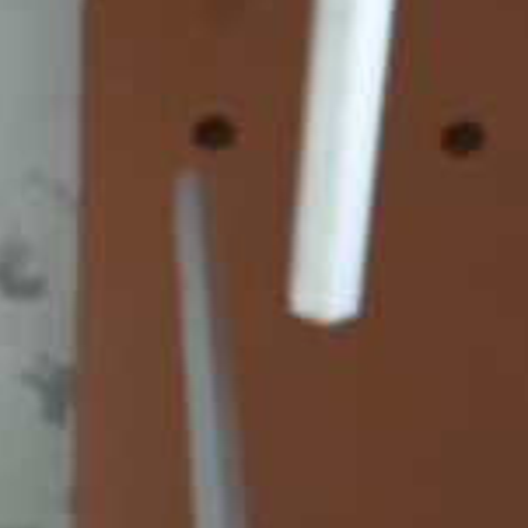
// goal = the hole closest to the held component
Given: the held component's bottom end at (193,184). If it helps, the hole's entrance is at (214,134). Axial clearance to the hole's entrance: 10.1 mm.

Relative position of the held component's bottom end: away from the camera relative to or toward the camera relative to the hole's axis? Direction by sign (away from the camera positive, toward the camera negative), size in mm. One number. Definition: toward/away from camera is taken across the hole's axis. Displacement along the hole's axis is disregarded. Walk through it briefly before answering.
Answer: Tip at (193,184), hole at (214,134)
Gap along the axis ≈ 10.1 mm
Pushed straight in, it lands at (188,117)
Its miss has a component of 19.9 px toward the camera
Scale that way ≈ 10.21 px/mm
Offset = 19.9 / 10.21 = 1.9 mm
Answer: -1.9
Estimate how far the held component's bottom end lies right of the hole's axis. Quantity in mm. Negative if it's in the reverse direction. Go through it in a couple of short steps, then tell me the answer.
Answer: Tip at (193,184), hole at (214,134)
Gap along the axis ≈ 10.1 mm
Pushed straight in, it lands at (188,117)
Its miss has a component of 24.6 px left
Scale that way ≈ 12.13 px/mm
Offset = 24.6 / 12.13 = 2.0 mm
Answer: -2.0
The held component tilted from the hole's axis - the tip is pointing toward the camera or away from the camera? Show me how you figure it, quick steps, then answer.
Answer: Tip at (193,184)
30 mm back along its center line: (215,458)
If it were straight, that would be at (216,445)
The difference has a component of 13.0 px away from the camera
At about 11.95 px/mm, that's 13.0 / 11.95 = 1.1 mm
Its tail end leans asin(1.1 / 30) = 2° that way, so its tip points toward the camera
Answer: toward
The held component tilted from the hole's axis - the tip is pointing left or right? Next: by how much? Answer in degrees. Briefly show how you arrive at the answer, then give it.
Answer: Tip at (193,184)
30 mm back along its center line: (215,458)
If it were straight, that would be at (216,445)
The difference has a component of 2.1 px left
At about 15.73 px/mm, that's 2.1 / 15.73 = 0.1 mm
Its tail end leans asin(0.1 / 30) = 0° that way
Answer: 0 degrees
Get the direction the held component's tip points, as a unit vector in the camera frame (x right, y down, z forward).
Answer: [0.07, -0.51, 0.85]
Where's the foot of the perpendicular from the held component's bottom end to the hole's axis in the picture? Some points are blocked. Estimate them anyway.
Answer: (221,203)
